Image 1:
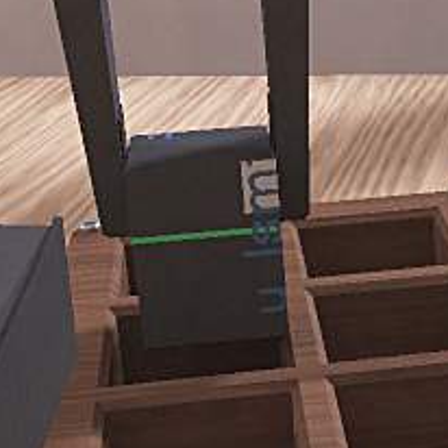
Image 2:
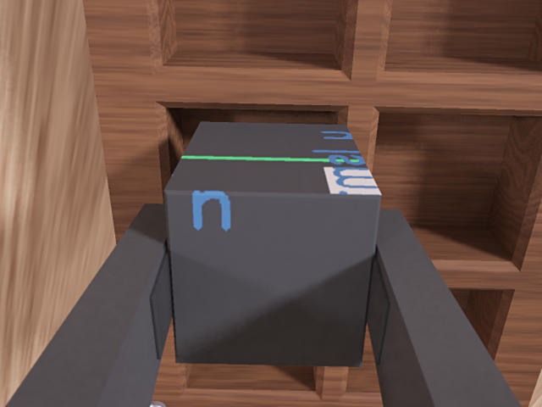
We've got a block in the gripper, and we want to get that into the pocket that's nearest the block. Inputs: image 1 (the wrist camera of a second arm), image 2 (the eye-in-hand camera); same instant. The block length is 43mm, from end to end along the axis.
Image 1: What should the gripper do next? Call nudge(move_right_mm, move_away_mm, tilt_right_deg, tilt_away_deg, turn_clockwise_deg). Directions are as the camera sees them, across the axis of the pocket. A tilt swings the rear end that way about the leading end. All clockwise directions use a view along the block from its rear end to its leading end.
nudge(-5.2, -1.8, 0, -4, 0)
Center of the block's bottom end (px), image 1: [216, 318]
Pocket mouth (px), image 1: [196, 335]
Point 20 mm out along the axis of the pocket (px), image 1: [188, 258]
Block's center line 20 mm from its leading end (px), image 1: [208, 239]
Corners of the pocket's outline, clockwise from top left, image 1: [114, 309], [275, 293], [286, 363], [106, 383]
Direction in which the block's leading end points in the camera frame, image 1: [0.05, 0.95, 0.30]
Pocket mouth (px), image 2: [251, 191]
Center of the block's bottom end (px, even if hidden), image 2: [271, 190]
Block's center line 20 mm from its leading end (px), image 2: [271, 226]
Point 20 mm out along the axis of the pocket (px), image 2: [247, 231]
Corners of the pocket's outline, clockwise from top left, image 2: [163, 109], [339, 113], [327, 261], [175, 257]
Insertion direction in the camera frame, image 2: [0.01, -0.46, 0.89]
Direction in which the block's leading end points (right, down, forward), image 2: [0.01, -0.40, 0.92]
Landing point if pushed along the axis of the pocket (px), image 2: [271, 184]
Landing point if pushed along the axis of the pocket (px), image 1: [217, 329]
